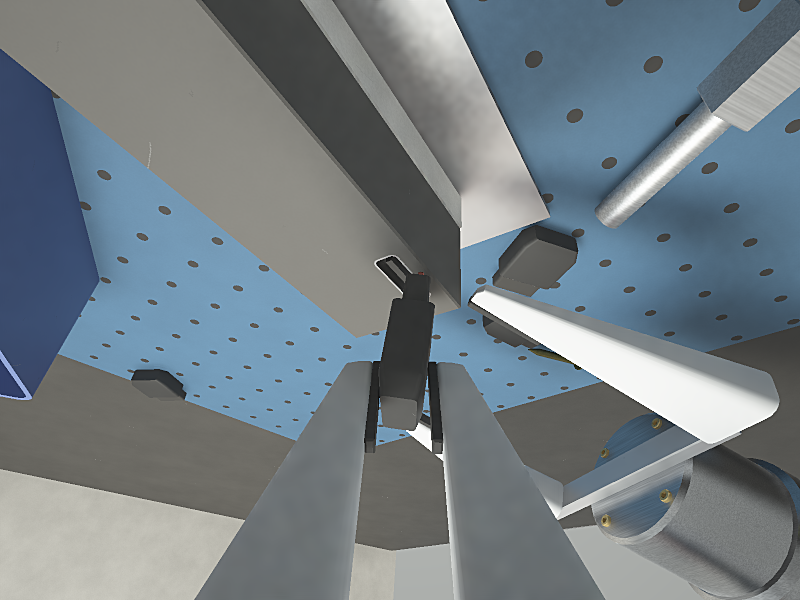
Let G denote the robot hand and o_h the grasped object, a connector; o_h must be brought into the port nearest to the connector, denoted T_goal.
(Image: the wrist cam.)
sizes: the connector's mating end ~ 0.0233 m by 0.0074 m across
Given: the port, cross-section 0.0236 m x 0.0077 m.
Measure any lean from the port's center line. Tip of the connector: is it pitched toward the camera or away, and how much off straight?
Toward, 2°

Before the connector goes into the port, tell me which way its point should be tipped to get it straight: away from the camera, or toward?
Away

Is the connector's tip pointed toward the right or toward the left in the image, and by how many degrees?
Toward the right, 5°

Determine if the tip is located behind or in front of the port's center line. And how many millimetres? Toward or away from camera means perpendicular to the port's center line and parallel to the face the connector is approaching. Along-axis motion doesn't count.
In front, 3 mm

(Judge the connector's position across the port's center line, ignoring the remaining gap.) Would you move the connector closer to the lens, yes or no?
No

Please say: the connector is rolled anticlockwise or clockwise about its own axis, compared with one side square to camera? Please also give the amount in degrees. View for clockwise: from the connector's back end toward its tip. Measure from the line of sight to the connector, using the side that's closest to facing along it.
Anticlockwise, 4°

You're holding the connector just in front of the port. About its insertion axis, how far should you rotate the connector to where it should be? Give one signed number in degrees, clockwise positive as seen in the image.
-32°

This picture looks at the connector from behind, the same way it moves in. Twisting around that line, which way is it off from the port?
Clockwise.

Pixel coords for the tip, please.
[417, 296]

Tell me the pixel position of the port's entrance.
[403, 279]

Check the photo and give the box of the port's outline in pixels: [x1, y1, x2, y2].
[376, 256, 428, 300]

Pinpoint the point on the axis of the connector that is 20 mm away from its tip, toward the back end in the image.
[408, 351]

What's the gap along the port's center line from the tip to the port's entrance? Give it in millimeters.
9 mm

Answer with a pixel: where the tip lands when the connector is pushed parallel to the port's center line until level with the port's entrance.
[418, 275]

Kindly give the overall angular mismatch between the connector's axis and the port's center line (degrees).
5°
